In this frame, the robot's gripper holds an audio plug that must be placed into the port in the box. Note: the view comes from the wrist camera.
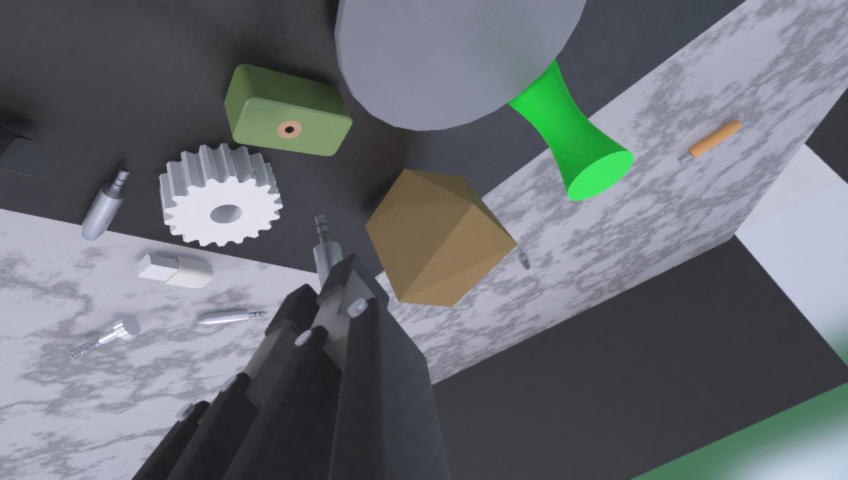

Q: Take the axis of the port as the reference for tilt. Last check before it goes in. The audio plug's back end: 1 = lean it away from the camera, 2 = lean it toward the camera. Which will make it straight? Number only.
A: 2
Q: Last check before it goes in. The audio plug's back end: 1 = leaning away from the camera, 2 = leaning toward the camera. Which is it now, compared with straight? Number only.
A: 1
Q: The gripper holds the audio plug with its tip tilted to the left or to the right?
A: The tip is tilted to the right.
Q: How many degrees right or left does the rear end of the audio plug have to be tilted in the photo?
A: 6° right.
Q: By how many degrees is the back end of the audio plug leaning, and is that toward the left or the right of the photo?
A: 6°, toward the left.
